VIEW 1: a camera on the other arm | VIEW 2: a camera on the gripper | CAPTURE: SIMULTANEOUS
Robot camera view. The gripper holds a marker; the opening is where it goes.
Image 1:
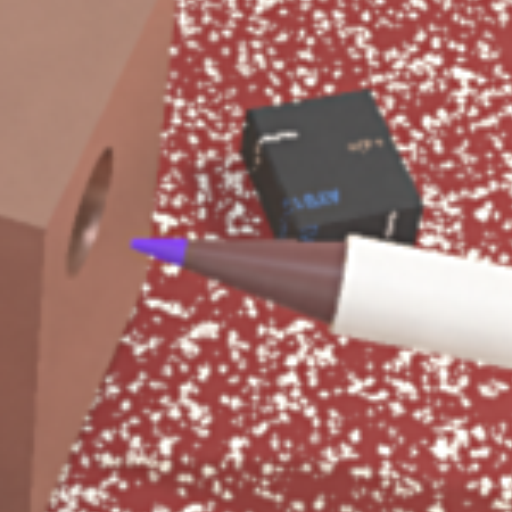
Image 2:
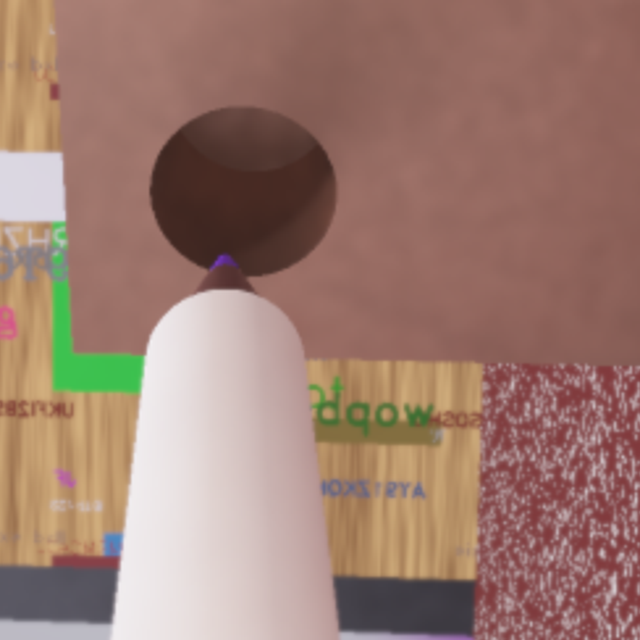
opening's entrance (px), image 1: (90, 213)
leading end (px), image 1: (131, 243)
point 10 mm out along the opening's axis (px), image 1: (165, 236)
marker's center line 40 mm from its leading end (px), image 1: (447, 305)
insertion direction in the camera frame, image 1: [-0.95, -0.28, 0.12]
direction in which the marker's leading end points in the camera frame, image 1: [-0.98, -0.20, -0.04]
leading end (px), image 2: (225, 261)
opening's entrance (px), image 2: (243, 193)
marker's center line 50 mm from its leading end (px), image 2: (225, 499)
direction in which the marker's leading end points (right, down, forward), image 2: [0.02, -0.29, 0.96]
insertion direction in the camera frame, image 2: [0.07, -0.44, 0.89]
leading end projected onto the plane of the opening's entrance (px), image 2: (228, 228)
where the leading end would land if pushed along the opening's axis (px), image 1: (80, 227)
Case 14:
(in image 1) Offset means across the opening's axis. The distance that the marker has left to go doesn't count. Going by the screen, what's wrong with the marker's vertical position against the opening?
It's low
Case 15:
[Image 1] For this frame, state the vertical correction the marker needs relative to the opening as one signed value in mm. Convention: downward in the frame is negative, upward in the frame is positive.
+2.0 mm
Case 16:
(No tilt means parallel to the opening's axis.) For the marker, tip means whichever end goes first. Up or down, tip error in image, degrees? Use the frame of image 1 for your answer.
Down 5°
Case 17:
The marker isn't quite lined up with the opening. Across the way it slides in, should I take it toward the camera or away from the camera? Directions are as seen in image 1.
away
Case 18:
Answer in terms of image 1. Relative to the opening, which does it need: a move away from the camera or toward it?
away
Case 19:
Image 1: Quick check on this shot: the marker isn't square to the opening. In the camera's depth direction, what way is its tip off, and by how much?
Toward the camera, 8°
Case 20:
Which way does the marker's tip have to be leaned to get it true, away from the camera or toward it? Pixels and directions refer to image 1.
Away
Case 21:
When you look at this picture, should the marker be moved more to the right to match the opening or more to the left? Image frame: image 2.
right
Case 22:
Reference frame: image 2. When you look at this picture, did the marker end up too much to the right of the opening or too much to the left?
left
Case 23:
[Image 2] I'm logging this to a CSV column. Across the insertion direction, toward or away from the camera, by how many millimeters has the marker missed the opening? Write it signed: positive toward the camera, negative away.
-3.8
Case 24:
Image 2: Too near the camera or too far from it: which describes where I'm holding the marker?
Too far from it.
